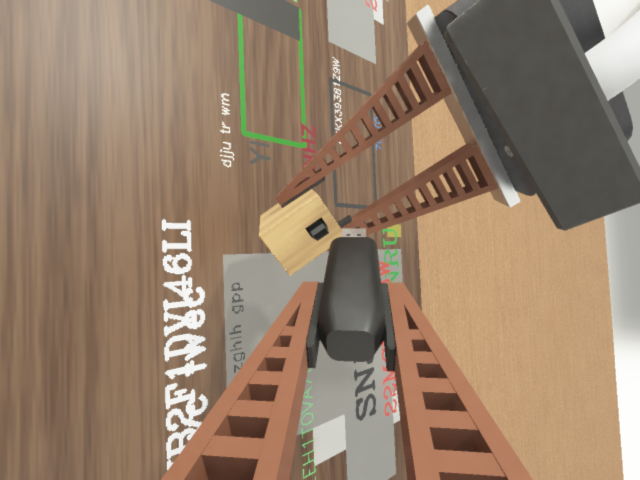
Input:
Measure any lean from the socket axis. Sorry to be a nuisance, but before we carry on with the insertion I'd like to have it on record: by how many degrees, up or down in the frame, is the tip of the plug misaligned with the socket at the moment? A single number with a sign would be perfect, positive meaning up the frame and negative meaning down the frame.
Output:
+10°

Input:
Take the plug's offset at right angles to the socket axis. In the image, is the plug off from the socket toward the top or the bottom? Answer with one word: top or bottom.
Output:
top

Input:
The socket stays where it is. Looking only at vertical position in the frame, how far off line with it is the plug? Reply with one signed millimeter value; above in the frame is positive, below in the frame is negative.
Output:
+3.6 mm

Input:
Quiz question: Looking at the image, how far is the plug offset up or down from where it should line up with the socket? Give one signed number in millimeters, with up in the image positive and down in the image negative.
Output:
+3.6 mm

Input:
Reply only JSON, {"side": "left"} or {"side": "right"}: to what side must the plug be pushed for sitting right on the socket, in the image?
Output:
{"side": "left"}

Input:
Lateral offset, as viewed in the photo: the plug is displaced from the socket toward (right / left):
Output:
Right

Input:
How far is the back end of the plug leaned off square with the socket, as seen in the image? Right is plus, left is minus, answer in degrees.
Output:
-14°

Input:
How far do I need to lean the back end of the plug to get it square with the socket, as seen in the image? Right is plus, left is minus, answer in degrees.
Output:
14°

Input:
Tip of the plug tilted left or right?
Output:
Right

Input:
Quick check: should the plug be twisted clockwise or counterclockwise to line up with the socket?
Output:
counterclockwise

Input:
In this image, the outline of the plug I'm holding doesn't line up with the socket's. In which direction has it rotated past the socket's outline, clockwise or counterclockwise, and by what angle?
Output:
Clockwise, 31°.

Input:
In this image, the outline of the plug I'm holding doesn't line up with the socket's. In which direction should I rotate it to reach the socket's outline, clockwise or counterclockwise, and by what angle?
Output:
Counterclockwise, 31°.
